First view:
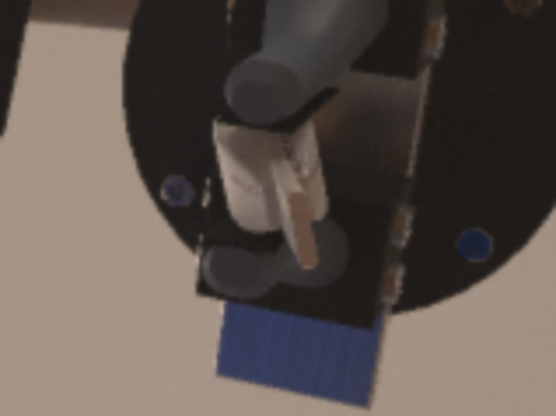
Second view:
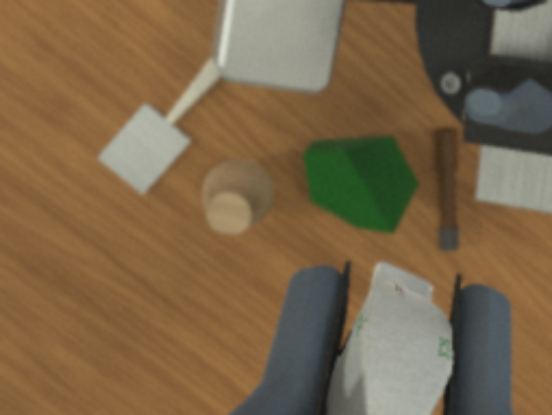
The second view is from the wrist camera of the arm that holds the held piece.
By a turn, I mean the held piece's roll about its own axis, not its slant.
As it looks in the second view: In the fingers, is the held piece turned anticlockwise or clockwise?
Clockwise
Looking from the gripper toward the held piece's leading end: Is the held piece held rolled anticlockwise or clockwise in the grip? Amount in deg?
Clockwise, 19°
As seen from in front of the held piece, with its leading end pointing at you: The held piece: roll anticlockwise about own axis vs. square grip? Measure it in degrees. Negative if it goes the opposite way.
19
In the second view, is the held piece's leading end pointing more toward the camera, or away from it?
Away
